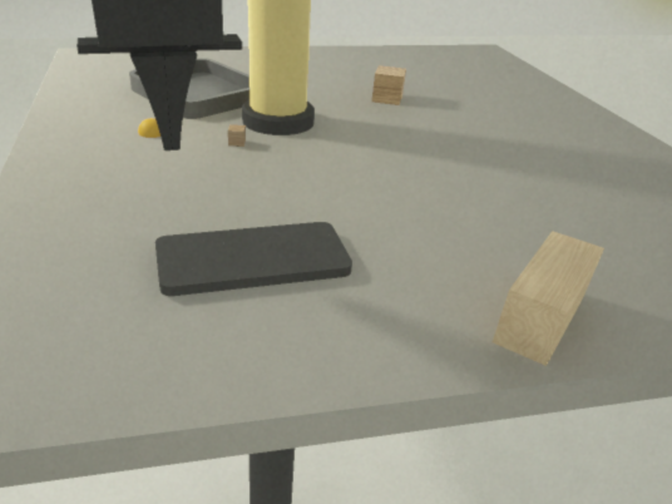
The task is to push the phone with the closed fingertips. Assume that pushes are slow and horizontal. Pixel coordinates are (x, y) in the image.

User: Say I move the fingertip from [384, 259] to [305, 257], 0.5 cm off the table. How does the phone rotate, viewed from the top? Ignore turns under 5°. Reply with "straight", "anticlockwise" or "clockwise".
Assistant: straight
